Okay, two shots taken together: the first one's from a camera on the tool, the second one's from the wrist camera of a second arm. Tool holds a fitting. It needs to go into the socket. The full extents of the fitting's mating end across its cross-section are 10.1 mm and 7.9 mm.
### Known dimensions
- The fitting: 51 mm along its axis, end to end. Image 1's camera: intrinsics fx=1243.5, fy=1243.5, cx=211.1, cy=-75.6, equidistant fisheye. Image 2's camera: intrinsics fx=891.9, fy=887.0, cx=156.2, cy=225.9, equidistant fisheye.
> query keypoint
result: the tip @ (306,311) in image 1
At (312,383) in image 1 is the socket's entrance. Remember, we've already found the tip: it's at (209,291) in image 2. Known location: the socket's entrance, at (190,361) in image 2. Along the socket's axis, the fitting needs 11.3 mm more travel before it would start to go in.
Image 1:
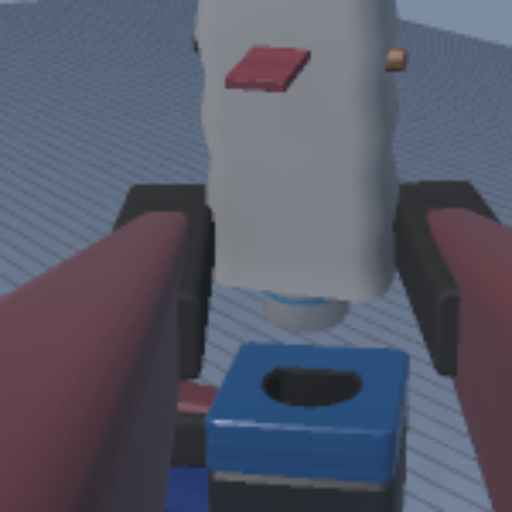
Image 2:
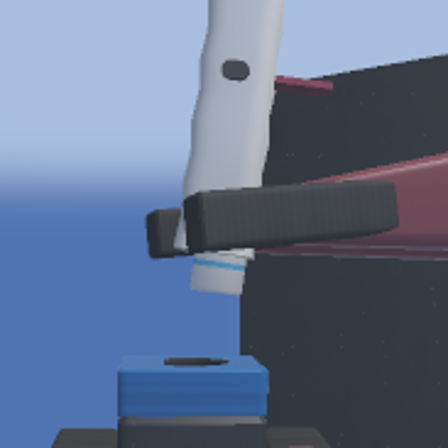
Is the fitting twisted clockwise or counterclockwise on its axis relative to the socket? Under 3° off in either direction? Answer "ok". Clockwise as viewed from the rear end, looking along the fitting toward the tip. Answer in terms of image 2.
Clockwise
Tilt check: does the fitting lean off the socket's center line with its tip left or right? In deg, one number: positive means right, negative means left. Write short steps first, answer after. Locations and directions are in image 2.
Tip at (209,291)
30 mm back along its center line: (235,107)
If it were straight, that would be at (209,105)
The difference has a component of 26.3 px right
At about 6.2 px/mm, that's 26.3 / 6.2 = 4.2 mm
Its rear end leans asin(4.2 / 30) = 8° that way, so its tip points left
=> -8
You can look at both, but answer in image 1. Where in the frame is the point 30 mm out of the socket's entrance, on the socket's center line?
(310,153)
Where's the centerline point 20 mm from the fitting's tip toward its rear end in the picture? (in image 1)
(302,159)
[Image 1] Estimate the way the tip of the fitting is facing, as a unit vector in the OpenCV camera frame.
[0.06, 0.97, 0.25]
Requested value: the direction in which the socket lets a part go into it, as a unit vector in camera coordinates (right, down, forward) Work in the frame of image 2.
[0.00, 1.00, -0.05]
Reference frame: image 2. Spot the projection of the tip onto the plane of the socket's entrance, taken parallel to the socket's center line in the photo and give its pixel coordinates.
(209,361)
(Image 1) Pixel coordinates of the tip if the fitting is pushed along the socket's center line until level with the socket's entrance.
(307,394)
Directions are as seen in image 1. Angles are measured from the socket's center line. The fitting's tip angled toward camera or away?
away
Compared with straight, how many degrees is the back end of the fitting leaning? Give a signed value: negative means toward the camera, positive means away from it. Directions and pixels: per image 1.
-8°
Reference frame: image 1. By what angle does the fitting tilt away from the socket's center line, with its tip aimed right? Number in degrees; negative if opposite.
1
